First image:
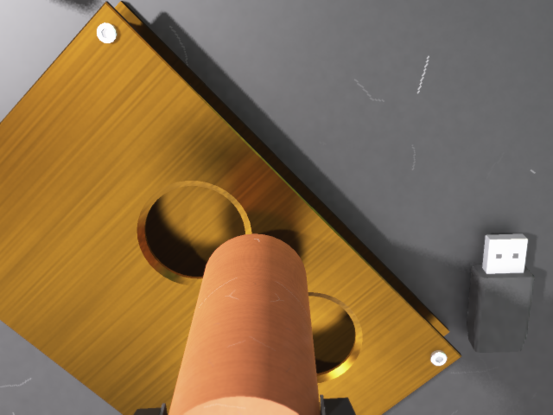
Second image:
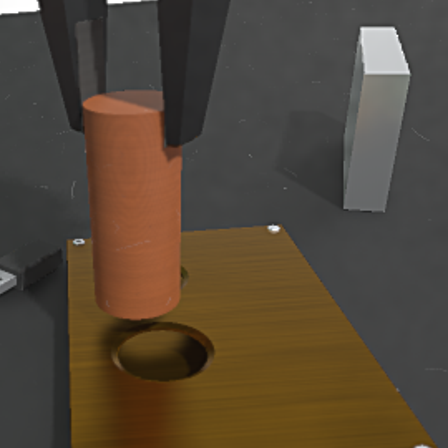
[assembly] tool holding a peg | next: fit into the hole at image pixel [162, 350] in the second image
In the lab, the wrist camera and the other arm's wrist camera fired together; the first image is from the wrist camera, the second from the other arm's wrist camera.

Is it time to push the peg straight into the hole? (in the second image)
No. Shift the peg 8.3 mm to the right and 19.4 mm toward the viewer. Then guide it straight in.
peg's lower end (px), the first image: (255, 280)
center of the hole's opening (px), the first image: (194, 235)
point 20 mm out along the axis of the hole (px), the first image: (183, 265)
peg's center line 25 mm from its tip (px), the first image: (251, 329)
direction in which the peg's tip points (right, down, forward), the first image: [0.00, -0.36, 0.93]
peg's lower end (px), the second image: (137, 296)
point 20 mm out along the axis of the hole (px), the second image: (162, 298)
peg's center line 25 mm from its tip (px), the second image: (135, 231)
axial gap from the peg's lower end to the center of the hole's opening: 9.1 mm
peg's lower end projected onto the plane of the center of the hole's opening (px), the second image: (137, 318)
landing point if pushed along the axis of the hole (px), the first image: (256, 266)
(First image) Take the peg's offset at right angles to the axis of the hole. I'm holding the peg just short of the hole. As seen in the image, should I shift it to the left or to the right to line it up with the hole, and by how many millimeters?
To the left, 20.3 mm
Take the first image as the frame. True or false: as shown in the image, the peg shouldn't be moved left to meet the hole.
False
